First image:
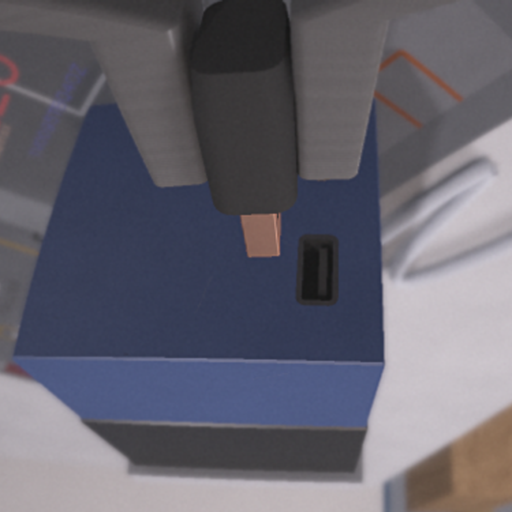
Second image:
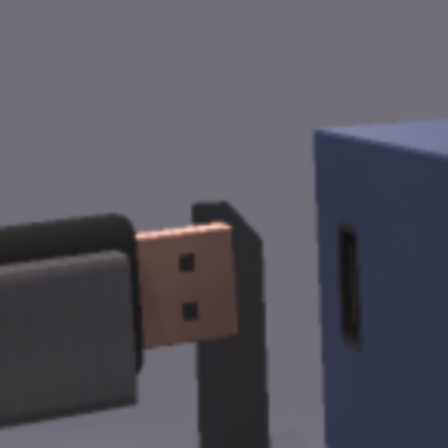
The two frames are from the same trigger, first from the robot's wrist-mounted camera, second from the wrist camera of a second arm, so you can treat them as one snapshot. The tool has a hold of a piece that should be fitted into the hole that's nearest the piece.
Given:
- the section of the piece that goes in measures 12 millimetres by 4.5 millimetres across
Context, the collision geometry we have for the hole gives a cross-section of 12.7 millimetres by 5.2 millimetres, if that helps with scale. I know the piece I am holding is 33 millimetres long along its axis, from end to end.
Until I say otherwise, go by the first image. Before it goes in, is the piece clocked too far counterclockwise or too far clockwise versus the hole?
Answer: counterclockwise

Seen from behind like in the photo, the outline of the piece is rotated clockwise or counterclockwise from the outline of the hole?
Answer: counterclockwise

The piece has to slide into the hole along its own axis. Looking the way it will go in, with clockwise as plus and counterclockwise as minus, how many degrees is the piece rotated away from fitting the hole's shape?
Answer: -2.4°

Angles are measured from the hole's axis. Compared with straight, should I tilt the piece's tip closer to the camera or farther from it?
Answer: Farther from the camera.

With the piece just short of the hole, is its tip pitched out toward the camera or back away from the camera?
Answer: Out toward the camera

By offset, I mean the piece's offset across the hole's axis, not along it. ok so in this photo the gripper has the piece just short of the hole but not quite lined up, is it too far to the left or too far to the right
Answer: too far to the left

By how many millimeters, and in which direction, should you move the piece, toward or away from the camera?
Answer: 2.8 mm away from the camera

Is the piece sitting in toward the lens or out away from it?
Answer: in

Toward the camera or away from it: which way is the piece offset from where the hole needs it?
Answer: Toward
